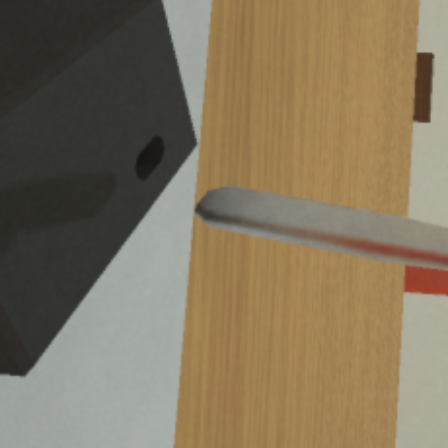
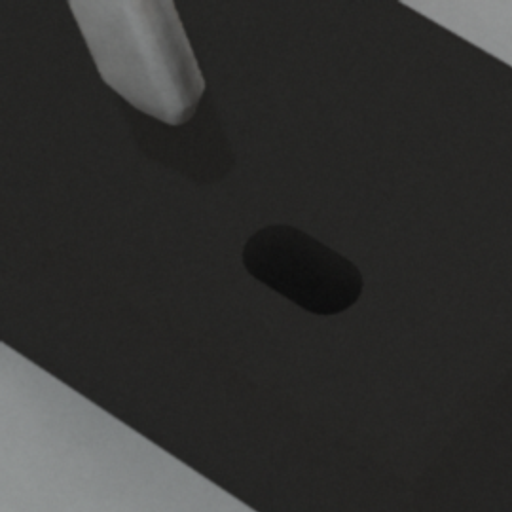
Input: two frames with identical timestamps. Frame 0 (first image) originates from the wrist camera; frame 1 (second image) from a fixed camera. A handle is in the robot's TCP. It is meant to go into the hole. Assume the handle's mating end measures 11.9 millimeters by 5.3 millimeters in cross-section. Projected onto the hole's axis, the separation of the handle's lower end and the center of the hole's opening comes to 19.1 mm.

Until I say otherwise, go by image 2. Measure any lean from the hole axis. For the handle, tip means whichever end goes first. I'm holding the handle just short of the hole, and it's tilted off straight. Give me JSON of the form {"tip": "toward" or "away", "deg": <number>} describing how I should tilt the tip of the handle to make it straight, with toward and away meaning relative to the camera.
{"tip": "away", "deg": 7}
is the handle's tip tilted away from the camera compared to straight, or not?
no
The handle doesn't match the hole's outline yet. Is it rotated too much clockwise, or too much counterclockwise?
It's rotated too much counterclockwise.
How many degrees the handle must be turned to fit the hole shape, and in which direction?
2° clockwise
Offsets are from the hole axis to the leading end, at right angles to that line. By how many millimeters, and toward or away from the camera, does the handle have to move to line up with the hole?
10 mm toward the camera.
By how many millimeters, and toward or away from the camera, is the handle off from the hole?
10 mm away from the camera.
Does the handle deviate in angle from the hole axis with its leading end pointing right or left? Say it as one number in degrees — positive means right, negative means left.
6
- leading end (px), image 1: [203, 202]
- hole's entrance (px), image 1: [150, 157]
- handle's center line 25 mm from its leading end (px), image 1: [305, 222]
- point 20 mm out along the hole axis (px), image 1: [228, 162]
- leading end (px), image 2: [163, 105]
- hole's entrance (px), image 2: [302, 269]
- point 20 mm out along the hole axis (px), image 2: [279, 156]
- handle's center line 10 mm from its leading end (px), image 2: [133, 34]
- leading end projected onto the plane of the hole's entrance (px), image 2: [192, 215]
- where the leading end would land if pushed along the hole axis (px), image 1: [123, 197]
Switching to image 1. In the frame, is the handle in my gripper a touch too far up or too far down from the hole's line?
down
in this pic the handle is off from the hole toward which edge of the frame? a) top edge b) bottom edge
b
